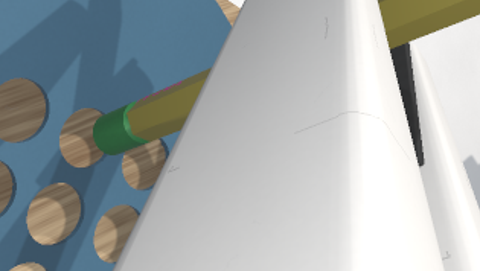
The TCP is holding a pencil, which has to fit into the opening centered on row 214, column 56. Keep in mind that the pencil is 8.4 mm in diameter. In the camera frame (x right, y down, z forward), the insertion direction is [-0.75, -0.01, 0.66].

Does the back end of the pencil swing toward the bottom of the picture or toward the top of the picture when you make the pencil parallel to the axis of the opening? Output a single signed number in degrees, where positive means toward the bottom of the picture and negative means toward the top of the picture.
18.5
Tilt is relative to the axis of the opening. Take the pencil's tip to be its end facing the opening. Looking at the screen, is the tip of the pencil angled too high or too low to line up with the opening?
Too low
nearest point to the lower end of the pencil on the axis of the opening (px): [77, 220]
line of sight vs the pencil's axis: 36.0 degrees
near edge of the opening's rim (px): [28, 209]
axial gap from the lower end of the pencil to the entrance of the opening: 0.79 cm
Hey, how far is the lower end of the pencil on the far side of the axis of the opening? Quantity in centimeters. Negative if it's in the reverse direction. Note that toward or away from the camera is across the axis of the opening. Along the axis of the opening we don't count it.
0.12
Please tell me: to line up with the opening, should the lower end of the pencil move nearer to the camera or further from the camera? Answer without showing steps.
nearer
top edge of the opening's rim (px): [66, 183]
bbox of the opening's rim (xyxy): [26, 183, 84, 245]
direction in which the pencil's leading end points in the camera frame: [-0.74, 0.31, 0.59]
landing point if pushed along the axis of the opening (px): [87, 132]
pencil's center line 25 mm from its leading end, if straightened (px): [186, 148]
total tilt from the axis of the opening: 18.9 degrees
